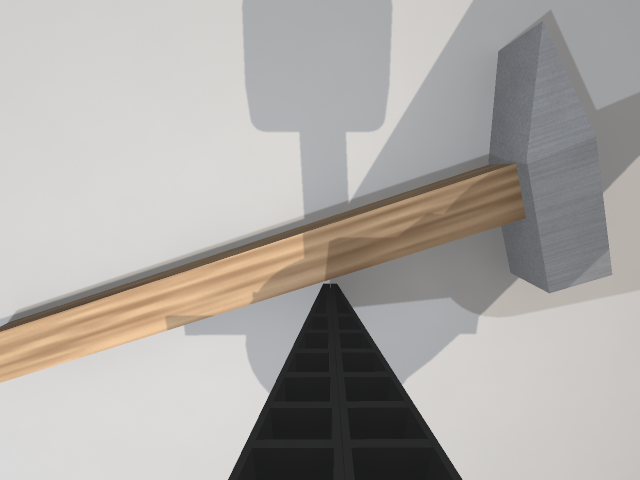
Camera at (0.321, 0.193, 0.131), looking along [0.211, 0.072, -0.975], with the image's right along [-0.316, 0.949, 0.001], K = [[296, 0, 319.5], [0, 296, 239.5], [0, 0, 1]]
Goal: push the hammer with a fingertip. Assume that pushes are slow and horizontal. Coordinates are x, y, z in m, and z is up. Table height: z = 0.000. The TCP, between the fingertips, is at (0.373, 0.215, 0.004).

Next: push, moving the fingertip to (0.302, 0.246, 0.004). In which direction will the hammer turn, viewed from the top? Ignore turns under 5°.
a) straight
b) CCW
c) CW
c

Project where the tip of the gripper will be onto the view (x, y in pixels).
(454, 168)

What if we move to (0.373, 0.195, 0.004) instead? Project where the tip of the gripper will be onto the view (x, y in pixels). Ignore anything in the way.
(286, 285)

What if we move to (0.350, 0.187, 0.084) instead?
(234, 325)

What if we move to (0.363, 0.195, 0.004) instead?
(293, 265)
